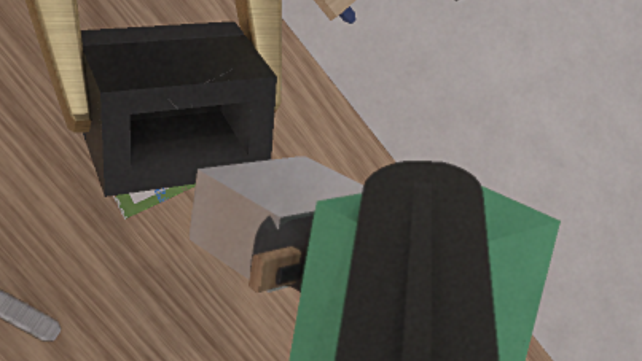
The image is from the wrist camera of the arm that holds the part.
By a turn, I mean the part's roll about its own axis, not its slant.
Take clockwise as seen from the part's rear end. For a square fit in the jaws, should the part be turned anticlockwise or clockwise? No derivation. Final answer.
anticlockwise

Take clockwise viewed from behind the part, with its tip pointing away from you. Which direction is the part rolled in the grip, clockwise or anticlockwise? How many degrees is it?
clockwise, 17°

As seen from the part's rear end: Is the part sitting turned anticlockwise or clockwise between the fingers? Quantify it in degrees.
clockwise, 17°

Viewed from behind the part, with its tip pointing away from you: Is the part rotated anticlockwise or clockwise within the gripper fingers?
clockwise
